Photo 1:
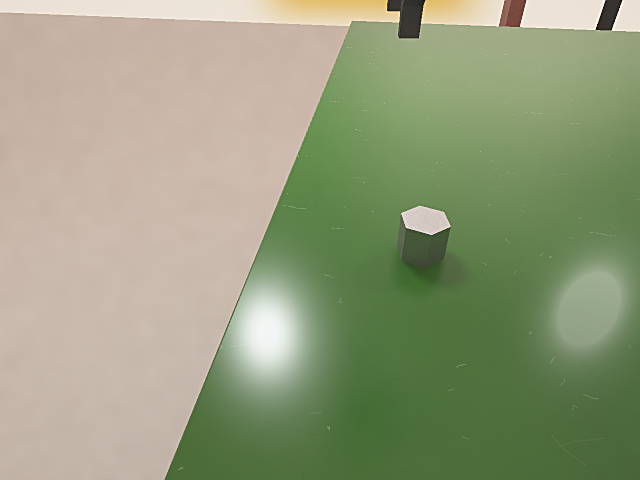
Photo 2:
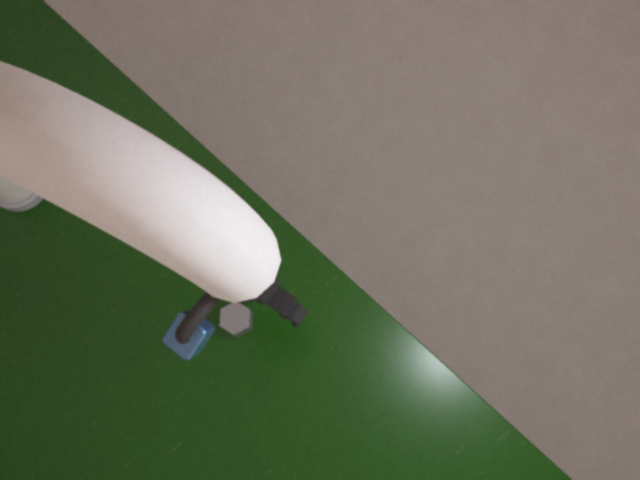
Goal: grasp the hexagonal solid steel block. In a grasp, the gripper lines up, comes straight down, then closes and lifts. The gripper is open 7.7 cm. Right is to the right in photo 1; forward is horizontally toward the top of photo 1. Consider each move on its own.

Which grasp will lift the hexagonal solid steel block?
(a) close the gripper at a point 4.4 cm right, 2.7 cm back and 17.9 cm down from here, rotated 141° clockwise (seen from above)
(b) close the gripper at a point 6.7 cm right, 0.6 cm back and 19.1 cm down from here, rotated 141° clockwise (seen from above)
(a)
